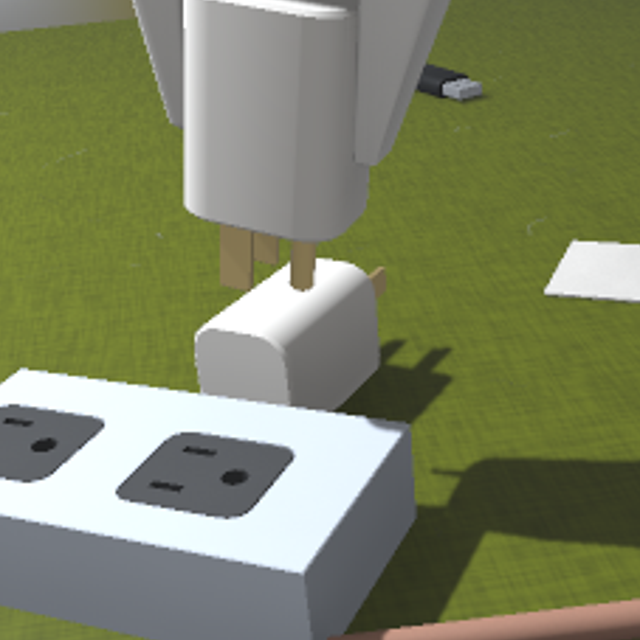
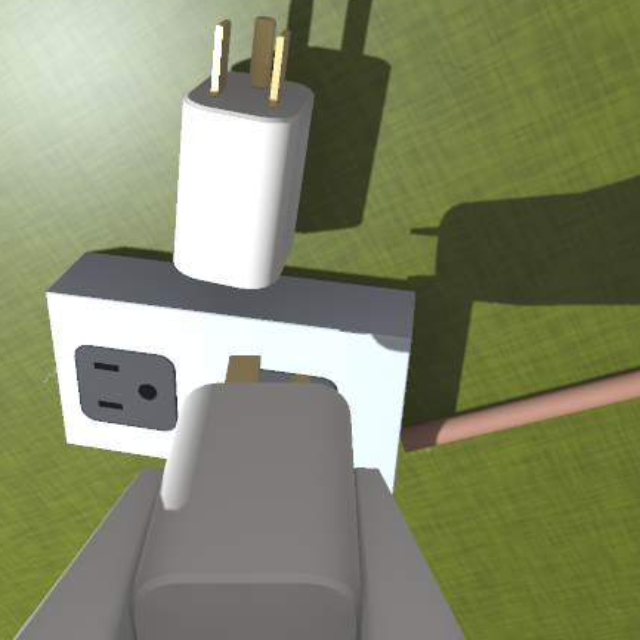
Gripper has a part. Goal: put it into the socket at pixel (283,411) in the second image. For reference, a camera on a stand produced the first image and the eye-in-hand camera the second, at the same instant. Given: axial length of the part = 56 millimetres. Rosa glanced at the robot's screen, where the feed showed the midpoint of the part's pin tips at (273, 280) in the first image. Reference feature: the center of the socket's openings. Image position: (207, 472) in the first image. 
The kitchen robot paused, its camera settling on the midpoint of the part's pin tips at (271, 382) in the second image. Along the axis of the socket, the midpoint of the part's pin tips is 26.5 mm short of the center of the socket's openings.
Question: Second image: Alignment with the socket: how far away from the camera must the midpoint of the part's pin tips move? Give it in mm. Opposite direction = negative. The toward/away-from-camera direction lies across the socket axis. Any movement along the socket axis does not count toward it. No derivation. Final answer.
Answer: 30
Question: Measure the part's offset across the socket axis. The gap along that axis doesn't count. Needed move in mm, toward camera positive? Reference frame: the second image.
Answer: -30 mm
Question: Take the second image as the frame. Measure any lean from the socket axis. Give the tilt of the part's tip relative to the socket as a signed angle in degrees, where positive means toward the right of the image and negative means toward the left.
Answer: -9°
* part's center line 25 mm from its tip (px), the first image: (278, 159)
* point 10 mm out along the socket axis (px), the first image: (199, 426)
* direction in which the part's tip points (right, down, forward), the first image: [-0.08, 0.83, 0.55]
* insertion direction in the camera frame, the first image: [0.07, 0.87, 0.50]
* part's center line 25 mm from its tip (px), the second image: (263, 471)
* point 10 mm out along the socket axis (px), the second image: (274, 438)
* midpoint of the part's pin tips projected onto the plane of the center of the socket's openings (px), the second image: (296, 314)
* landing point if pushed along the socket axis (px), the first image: (288, 397)
